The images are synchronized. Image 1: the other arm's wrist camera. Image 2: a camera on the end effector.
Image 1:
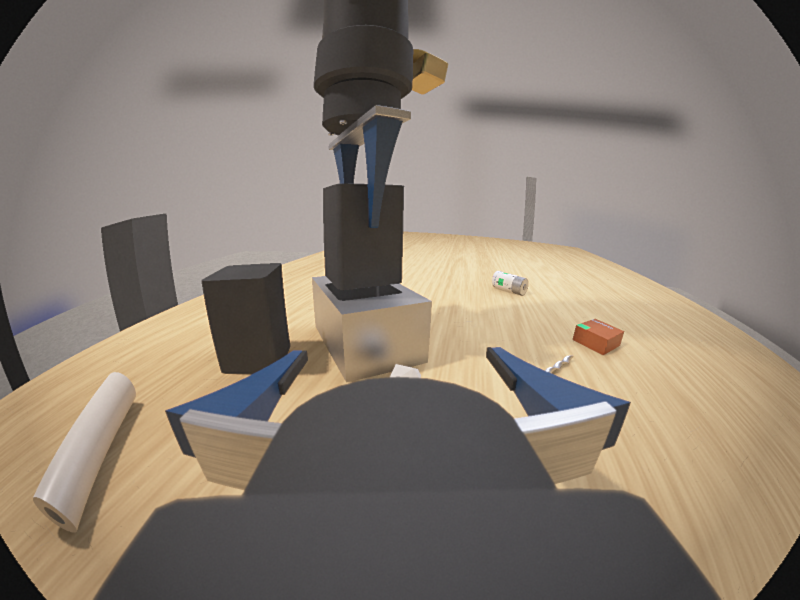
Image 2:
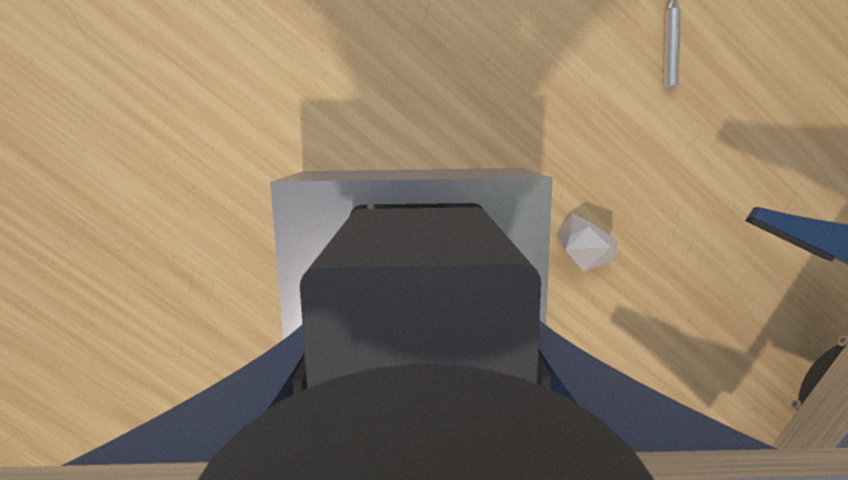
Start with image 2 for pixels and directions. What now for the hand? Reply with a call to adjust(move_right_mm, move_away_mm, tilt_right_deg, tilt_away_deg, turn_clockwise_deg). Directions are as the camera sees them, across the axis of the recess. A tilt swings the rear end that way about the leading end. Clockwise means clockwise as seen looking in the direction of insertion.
adjust(-0.4, -0.1, 0, 0, 0)
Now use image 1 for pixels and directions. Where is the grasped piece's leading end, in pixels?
[361, 278]
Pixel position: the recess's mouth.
[361, 288]
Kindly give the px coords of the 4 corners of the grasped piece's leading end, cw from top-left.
[324, 275], [378, 269], [404, 283], [339, 290]
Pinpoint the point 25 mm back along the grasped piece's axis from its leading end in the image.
[361, 247]
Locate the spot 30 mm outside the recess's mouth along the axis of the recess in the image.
[361, 250]
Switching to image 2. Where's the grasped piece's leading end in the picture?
[419, 275]
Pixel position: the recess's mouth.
[418, 269]
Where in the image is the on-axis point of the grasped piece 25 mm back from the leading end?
[420, 299]
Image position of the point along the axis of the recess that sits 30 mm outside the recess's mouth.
[418, 296]
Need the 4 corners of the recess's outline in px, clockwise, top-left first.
[348, 204], [485, 202], [484, 330], [354, 332]
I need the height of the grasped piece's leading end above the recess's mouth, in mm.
8
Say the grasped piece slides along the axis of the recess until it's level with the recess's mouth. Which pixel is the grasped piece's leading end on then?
[419, 269]
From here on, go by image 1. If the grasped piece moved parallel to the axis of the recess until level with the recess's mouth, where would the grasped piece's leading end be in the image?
[361, 288]
